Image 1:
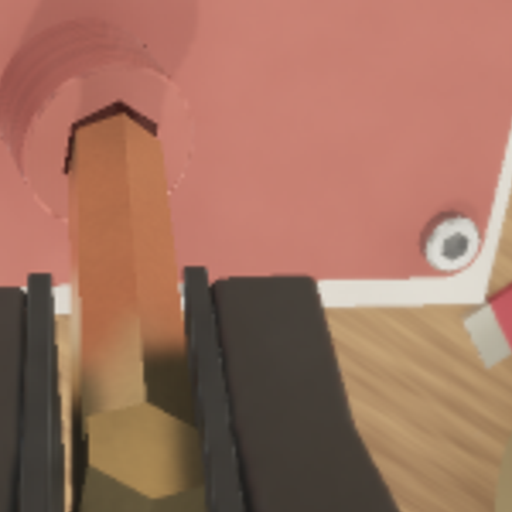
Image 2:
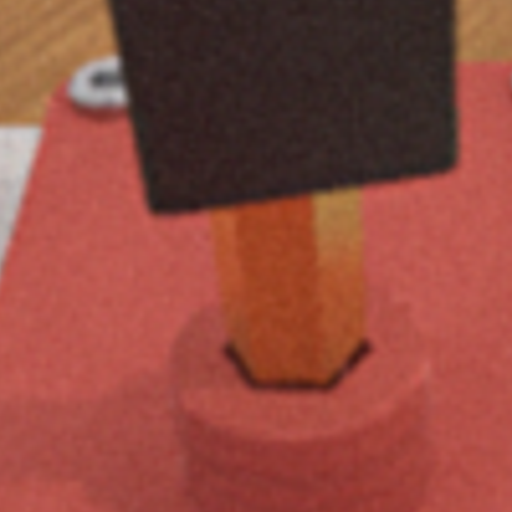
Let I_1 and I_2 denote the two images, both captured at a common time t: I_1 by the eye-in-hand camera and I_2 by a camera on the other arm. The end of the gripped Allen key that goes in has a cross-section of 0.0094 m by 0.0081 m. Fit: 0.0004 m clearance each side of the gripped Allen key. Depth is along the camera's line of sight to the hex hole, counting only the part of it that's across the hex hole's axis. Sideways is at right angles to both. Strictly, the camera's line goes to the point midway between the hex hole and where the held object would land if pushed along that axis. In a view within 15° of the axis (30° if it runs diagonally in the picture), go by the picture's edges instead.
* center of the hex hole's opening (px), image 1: x=110, y=148
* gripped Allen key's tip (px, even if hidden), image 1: x=114, y=154
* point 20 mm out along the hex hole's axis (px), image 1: x=186, y=263
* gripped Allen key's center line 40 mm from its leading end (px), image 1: x=132, y=437
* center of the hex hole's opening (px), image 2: x=297, y=349
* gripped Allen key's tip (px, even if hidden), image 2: x=296, y=335
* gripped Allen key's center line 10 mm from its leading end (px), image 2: x=287, y=241
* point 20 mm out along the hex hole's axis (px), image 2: x=272, y=85
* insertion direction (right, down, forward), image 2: [0.06, 0.70, 0.71]
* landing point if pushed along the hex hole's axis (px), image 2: x=297, y=349
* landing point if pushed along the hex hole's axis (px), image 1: x=110, y=148

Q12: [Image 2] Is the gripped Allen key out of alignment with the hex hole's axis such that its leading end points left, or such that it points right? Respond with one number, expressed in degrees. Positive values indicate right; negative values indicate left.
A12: 0.0

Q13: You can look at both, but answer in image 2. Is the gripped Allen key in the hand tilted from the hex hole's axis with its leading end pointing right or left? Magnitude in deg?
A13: 0.0 degrees

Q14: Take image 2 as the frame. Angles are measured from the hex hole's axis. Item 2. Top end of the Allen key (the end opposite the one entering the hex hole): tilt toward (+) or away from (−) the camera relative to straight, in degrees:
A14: 16.8°

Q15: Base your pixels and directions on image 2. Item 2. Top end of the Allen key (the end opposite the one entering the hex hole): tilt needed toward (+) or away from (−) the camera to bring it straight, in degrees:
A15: -16.8°

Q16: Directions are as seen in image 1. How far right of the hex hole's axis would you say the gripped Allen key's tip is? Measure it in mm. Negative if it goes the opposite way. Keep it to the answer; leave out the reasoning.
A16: 0.0
